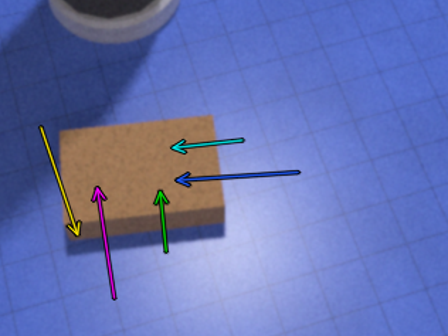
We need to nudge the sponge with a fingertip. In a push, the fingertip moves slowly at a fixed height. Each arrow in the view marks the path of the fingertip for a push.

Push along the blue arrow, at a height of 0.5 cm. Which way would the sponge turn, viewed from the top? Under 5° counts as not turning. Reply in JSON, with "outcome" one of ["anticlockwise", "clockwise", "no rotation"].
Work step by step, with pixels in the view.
The push goes from [298, 172] to [177, 180].
In the view, it goes mostly left.
The center of mass is at [142, 176]. Projected to the push's height, it's at [143, 182].
The push's line passes through the center of mass.
Pushing left, through the center of mass, slides it with almost no turn.
Answer: {"outcome": "no rotation"}
